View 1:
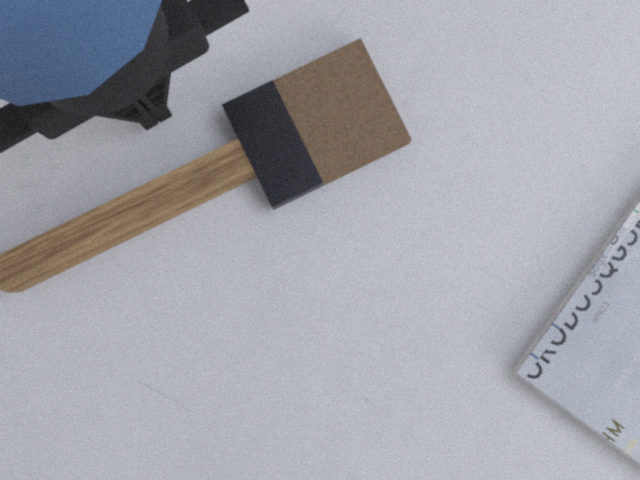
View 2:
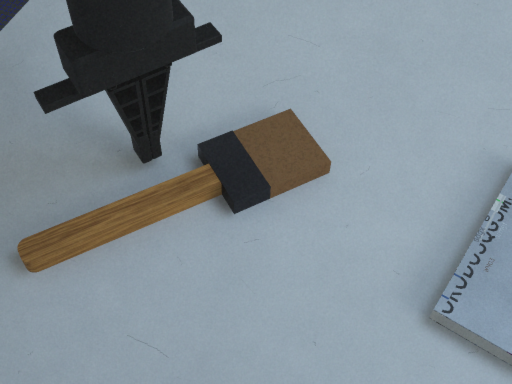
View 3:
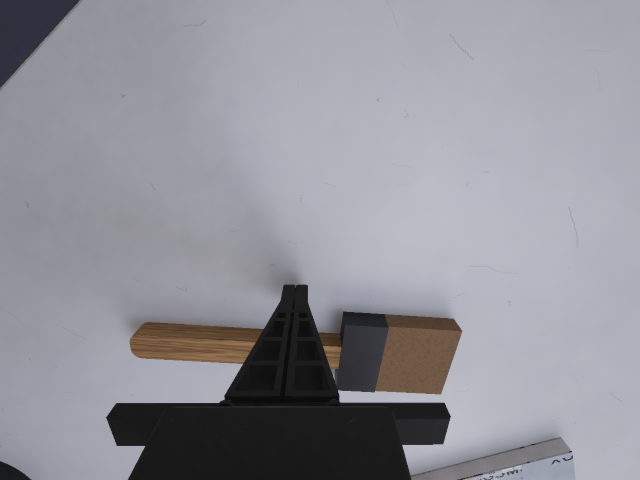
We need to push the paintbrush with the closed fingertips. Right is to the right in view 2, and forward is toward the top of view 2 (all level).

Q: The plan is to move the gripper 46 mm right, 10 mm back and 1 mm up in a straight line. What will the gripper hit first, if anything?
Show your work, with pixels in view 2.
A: Path of the gripper's tip: (147, 152) to (217, 163)
Height above the table: 7 mm to 7 mm
After 30 mm, a finger hits the paintbrush at (205, 156).
Answer: The paintbrush
